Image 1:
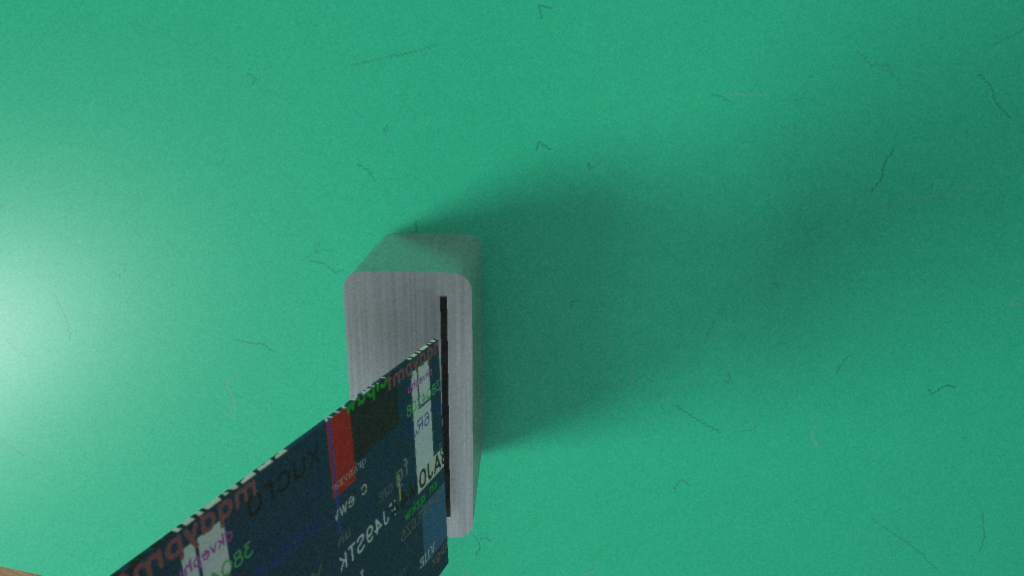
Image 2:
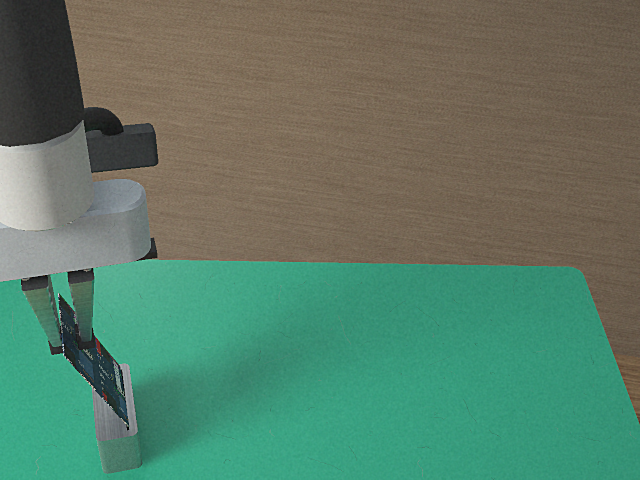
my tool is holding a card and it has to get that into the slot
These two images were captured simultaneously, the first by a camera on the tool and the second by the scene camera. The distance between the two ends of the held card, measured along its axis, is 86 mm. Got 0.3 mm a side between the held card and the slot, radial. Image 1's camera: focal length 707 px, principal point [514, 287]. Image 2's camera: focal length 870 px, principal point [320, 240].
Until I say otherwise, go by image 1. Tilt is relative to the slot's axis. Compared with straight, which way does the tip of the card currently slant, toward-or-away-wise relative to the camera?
Toward the camera
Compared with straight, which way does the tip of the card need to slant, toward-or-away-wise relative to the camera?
Away from the camera
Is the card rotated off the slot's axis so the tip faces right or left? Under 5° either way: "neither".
right
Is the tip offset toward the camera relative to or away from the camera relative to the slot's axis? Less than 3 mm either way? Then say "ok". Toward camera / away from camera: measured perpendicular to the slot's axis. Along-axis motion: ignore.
away
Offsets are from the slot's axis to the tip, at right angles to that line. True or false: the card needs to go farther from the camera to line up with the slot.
False
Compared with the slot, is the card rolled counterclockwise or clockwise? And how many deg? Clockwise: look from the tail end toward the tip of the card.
counterclockwise, 1°
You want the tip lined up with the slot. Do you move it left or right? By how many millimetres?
left, 1.4 mm
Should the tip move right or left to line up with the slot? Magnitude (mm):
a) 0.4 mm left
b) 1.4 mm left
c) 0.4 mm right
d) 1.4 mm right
b
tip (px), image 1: [442, 456]
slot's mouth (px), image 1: [445, 412]
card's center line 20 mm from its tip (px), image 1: [393, 508]
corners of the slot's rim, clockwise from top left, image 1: [439, 300], [446, 300], [450, 514], [443, 514]
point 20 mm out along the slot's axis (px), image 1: [434, 459]
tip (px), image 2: [124, 395]
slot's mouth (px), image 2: [124, 398]
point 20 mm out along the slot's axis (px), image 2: [121, 380]
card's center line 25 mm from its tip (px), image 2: [107, 376]
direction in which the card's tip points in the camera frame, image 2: [0.30, 0.65, 0.70]
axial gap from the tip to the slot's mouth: 9.6 mm
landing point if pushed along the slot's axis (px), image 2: [125, 404]
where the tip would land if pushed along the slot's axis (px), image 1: [447, 434]
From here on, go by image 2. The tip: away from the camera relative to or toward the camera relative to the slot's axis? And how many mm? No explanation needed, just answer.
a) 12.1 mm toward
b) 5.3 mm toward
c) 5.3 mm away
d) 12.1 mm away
b
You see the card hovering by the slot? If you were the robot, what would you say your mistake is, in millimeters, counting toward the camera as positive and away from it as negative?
+5.3 mm
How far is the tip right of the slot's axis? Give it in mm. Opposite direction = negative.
0.2
